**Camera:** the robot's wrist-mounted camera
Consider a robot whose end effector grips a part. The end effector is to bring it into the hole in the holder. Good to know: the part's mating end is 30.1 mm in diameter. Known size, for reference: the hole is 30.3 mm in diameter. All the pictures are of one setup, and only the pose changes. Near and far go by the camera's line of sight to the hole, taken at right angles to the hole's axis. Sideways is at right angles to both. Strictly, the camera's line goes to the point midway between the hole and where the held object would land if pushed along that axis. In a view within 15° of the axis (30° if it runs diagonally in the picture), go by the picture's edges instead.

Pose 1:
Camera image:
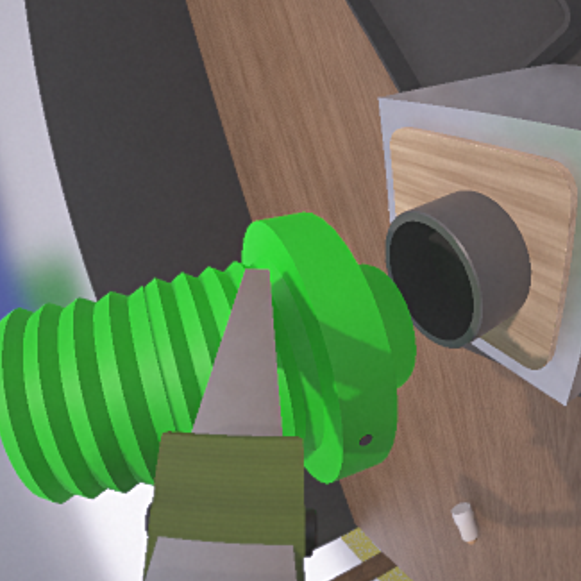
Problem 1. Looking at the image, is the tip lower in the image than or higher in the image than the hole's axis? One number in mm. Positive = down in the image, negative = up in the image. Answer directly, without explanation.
4
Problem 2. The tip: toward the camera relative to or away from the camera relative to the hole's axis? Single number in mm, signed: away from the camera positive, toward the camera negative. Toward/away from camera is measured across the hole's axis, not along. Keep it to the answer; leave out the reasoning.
5
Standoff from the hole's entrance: 13 mm

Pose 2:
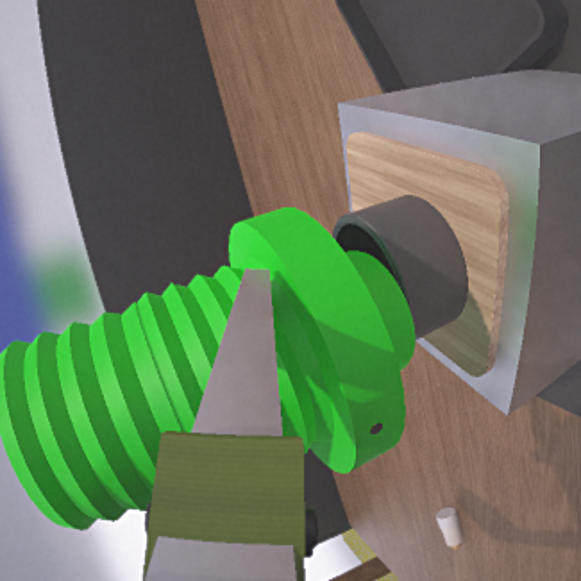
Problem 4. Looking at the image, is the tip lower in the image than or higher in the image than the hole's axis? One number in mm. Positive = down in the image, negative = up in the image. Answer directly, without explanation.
7
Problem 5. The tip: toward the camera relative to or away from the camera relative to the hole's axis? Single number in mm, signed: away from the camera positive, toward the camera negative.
-4
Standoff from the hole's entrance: 2 mm
